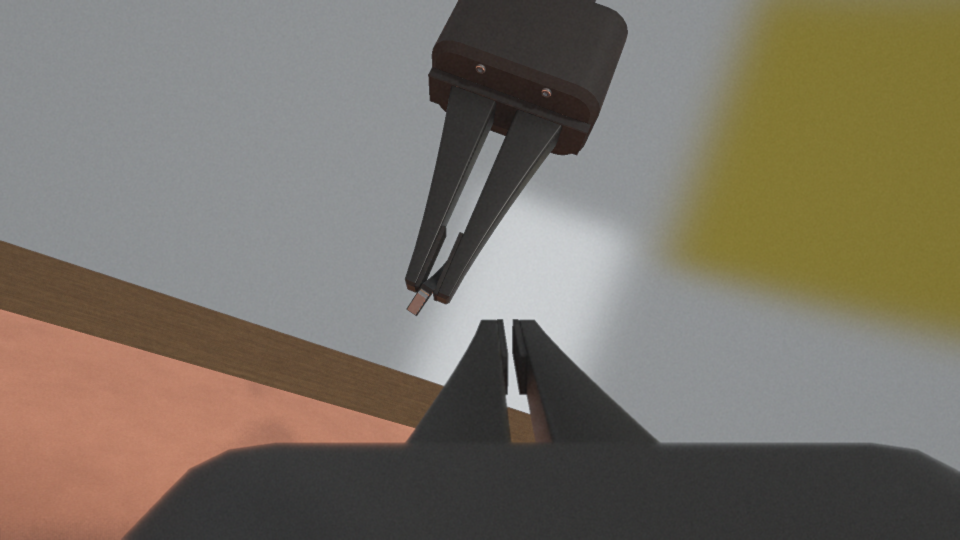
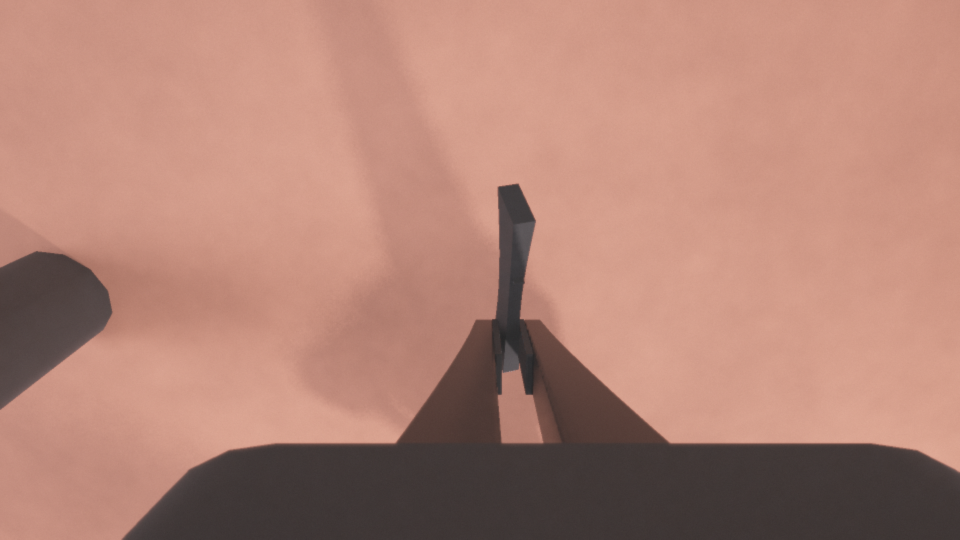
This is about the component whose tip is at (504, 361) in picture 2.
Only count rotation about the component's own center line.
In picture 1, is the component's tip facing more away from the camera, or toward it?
Toward

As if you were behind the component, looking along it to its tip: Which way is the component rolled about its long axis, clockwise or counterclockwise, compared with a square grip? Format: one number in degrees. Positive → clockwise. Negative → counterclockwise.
-13.5
